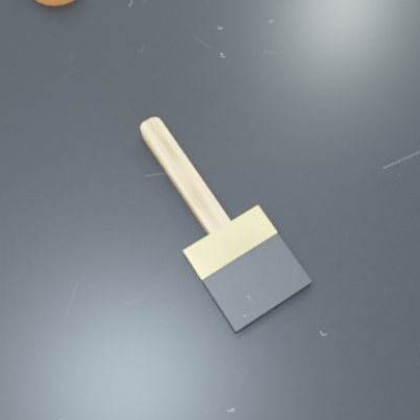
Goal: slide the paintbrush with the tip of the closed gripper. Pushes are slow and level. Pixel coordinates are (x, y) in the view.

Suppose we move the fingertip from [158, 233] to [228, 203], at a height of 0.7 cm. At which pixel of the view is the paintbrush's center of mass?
[224, 235]

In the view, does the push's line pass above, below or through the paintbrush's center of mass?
Above it

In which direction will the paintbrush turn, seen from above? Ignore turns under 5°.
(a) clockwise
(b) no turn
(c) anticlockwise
a
